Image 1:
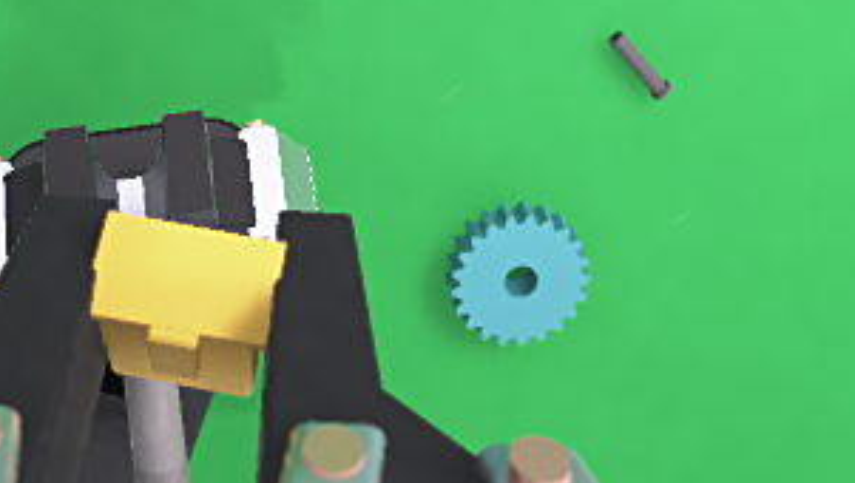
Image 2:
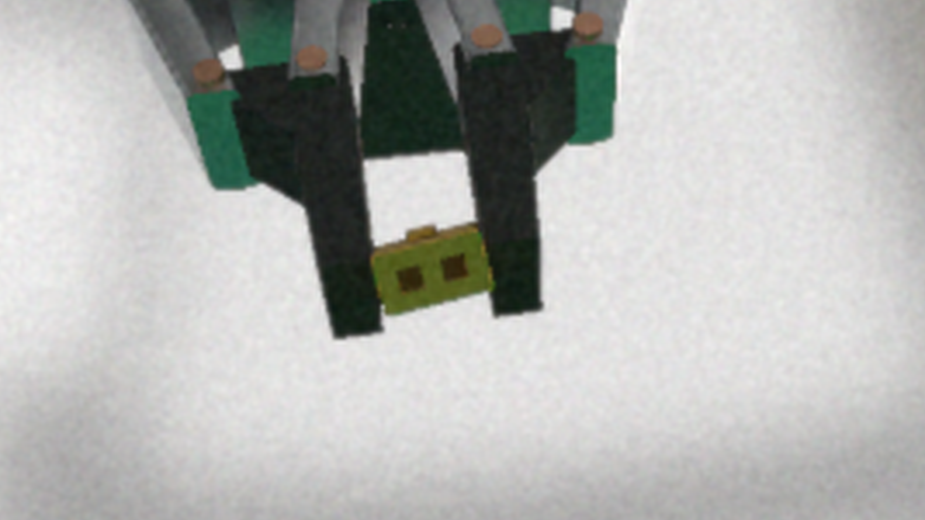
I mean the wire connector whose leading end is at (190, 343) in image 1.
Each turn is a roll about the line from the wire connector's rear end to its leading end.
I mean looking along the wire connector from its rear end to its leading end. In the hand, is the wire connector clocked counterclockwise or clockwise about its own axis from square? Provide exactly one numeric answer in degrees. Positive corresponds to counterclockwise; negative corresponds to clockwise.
-7
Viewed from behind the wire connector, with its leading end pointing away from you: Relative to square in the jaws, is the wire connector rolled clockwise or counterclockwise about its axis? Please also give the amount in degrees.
7° clockwise
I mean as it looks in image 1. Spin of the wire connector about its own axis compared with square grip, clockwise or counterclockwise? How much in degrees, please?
7° clockwise
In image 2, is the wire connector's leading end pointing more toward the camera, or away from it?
Toward
